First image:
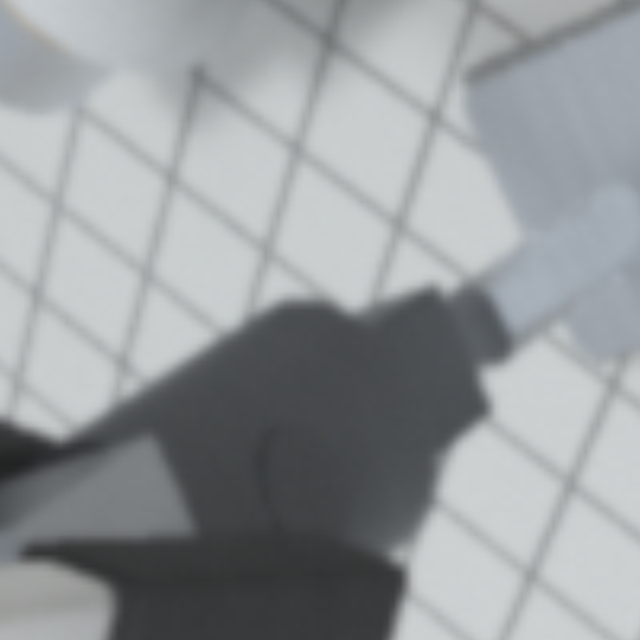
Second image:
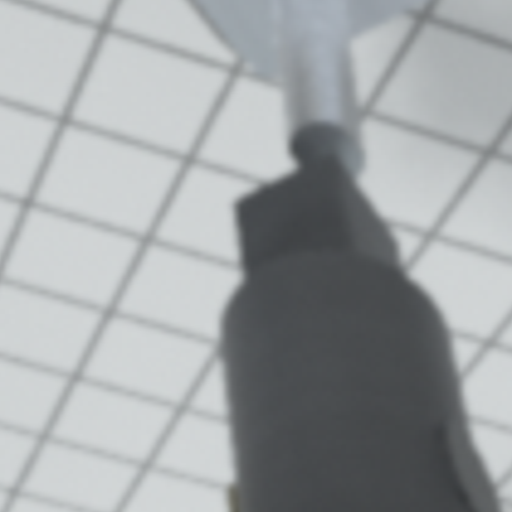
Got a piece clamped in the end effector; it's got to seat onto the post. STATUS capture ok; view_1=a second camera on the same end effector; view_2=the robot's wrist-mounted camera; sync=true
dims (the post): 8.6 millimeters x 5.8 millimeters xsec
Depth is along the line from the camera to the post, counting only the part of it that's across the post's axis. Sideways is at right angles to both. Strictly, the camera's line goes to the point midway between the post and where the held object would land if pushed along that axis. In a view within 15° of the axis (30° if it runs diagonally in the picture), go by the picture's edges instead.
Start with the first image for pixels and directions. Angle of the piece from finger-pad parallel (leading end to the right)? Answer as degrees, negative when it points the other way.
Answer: -3
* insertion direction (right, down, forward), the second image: [-0.02, -0.80, 0.59]
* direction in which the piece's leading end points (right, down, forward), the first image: [0.46, -0.37, 0.81]
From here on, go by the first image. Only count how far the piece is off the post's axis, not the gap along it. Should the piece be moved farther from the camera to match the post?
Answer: No
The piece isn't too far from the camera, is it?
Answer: Yes, it is.
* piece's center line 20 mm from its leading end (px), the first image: (314, 442)
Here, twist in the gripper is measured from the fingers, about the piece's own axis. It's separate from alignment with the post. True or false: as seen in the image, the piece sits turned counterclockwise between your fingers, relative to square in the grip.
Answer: True
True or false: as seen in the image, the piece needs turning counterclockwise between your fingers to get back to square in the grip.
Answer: False
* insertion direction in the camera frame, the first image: [0.49, -0.38, 0.78]
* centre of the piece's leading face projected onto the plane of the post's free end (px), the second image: (309, 163)
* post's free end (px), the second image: (326, 155)
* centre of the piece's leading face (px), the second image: (315, 221)
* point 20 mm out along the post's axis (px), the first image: (369, 406)
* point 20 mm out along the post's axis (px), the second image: (344, 310)
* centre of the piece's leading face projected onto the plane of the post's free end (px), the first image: (464, 331)
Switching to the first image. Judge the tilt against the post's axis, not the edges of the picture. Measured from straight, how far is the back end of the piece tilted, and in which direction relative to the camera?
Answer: 2°, toward the camera
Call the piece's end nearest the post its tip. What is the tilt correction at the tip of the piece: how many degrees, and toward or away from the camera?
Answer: 2° toward the camera
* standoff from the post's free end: 7.8 mm
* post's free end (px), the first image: (479, 326)
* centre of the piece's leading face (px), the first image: (423, 361)
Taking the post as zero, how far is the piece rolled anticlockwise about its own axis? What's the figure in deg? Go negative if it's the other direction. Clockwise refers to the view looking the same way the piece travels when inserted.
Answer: -2
